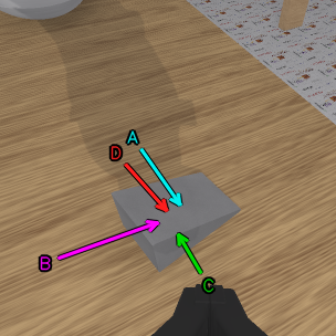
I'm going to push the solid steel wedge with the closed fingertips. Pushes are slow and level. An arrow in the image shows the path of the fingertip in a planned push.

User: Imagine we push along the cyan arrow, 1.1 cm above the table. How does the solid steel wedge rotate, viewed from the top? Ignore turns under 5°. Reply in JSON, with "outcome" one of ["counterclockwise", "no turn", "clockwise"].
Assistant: {"outcome": "clockwise"}

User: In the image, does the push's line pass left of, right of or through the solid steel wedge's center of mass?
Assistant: Right of it

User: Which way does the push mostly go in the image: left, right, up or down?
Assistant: down
